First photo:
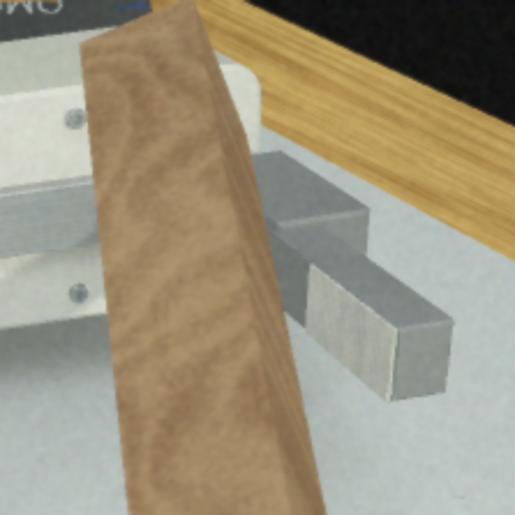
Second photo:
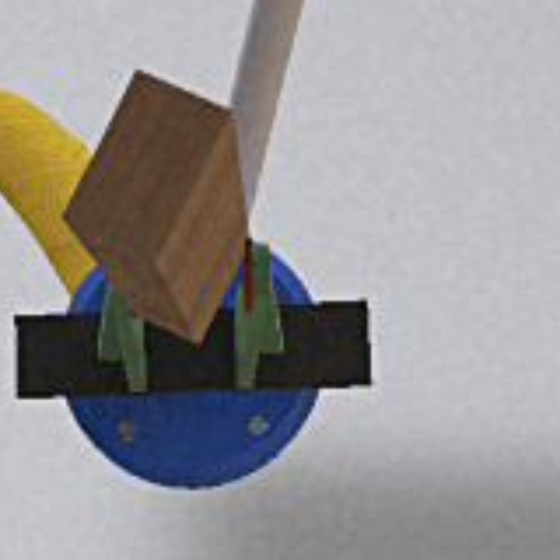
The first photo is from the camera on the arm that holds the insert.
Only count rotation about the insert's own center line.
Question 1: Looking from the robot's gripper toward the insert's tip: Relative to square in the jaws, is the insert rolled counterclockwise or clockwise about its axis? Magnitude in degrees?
Counterclockwise, 29 degrees
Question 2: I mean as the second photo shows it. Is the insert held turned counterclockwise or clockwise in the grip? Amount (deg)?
Clockwise, 29 degrees
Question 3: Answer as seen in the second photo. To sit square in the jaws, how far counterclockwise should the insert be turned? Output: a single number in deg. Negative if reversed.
+29
